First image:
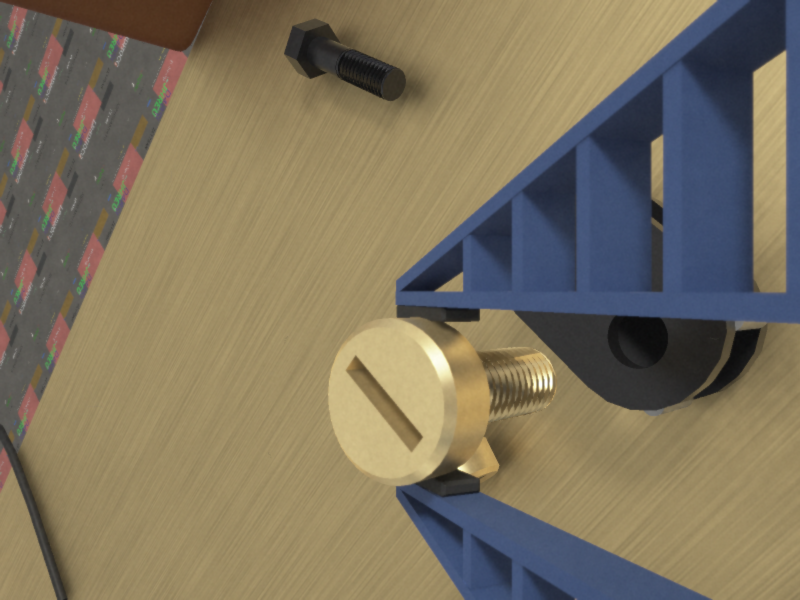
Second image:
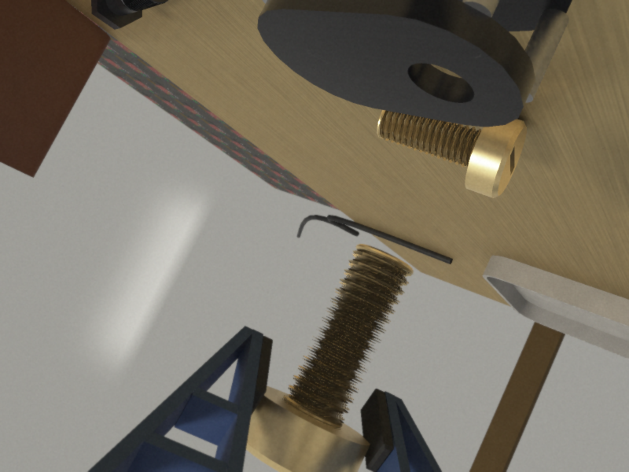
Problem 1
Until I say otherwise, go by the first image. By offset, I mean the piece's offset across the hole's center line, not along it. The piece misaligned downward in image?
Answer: Yes

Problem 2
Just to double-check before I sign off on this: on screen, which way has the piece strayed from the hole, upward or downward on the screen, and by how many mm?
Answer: Downward, 5 mm

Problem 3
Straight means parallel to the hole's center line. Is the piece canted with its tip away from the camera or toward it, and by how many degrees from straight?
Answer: Tip away from the camera, 2°

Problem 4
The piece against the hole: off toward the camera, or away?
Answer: away

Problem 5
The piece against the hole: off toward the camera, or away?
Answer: away

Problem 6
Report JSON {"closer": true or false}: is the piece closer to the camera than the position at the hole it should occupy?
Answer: {"closer": false}
